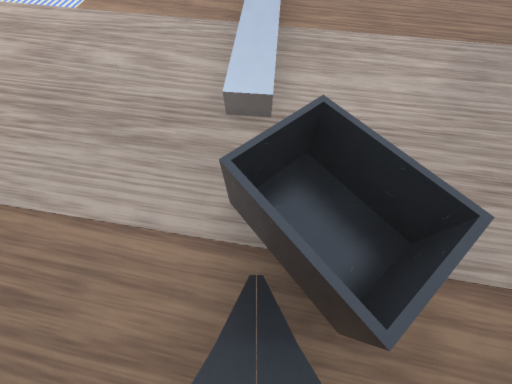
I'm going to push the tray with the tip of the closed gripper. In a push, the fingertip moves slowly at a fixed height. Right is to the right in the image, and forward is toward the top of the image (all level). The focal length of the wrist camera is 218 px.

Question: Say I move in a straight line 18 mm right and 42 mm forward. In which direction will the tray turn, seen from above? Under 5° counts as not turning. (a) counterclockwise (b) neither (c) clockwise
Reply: c

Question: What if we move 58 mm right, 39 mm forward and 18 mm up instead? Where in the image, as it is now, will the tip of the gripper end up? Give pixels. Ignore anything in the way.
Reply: [368, 194]

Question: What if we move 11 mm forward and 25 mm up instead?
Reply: [256, 242]
